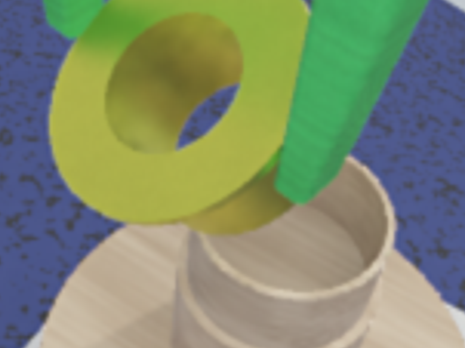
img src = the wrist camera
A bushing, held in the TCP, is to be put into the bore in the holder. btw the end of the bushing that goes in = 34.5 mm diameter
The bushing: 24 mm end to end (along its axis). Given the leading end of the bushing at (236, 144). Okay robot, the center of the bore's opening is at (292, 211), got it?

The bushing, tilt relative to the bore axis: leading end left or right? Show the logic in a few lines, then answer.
Leading end at (236, 144)
20 mm back along its center line: (184, 94)
If it were straight, that would be at (248, 62)
The difference has a component of 56.2 px left
At about 6.24 px/mm, that's 56.2 / 6.24 = 9.0 mm
Its rear end leans asin(9.0 / 20) = 27° that way, so its leading end points right
Answer: right
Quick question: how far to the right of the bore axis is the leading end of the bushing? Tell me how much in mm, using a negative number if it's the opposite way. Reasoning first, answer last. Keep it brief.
Leading end at (236, 144), bore at (292, 211)
Gap along the axis ≈ 13.3 mm
Pushed straight in, it lands at (229, 190)
Its miss has a component of 66.5 px left
Scale that way ≈ 5.36 px/mm
Offset = 66.5 / 5.36 = 12.4 mm
Answer: -12.4
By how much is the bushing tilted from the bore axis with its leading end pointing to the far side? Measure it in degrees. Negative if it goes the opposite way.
20
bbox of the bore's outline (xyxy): [199, 141, 387, 292]
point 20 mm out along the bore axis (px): (310, 141)
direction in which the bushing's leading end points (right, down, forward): [0.52, 0.35, 0.78]
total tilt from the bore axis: 33°
